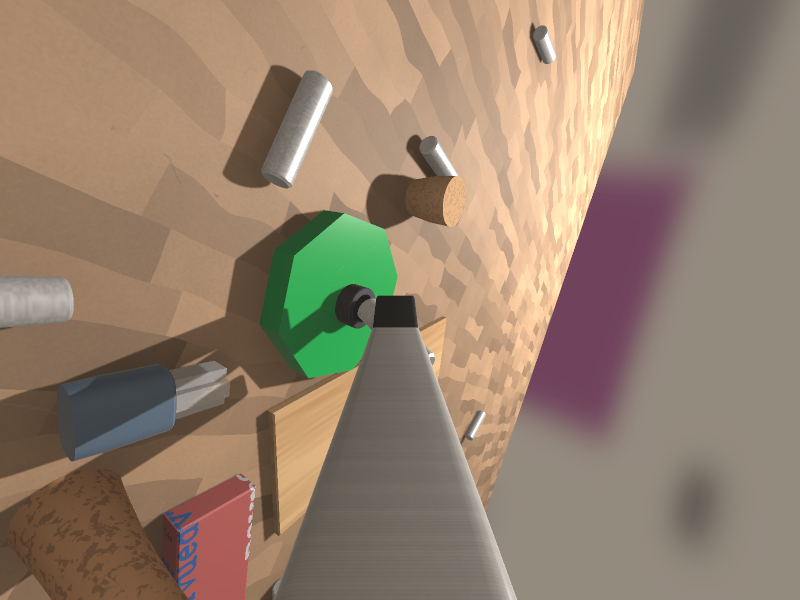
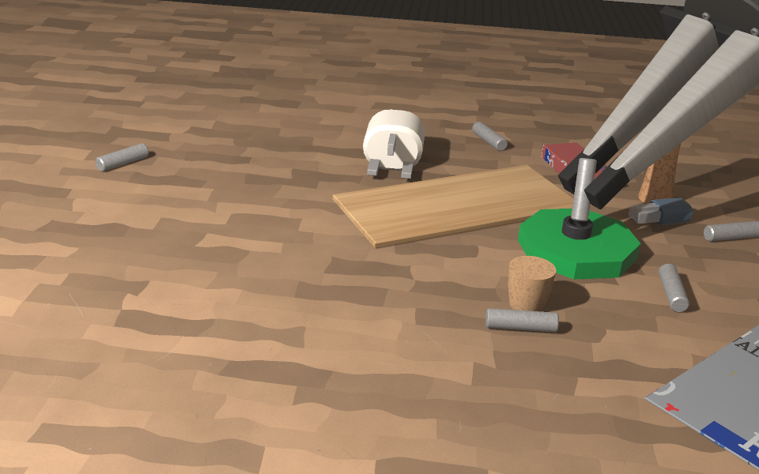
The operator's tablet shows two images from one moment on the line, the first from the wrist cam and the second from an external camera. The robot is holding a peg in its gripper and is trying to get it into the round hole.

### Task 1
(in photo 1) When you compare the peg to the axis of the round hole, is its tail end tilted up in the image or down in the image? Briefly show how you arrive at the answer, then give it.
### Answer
Tip at (366, 307)
10 mm back along its center line: (382, 322)
If it were straight, that would be at (387, 314)
The difference has a component of 9.5 px down in the image
At about 2.67 px/mm, that's 9.5 / 2.67 = 3.6 mm
Its tail end leans asin(3.6 / 10) = 21° that way, so its tip points up in the image
Answer: down
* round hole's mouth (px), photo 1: (363, 308)
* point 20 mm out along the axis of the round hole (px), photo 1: (405, 322)
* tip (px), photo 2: (579, 219)
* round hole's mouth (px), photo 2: (578, 221)
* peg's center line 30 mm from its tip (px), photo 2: (586, 167)
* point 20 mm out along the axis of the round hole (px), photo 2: (584, 190)
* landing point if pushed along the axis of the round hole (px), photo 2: (578, 222)
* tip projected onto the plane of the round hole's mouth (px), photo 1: (363, 306)
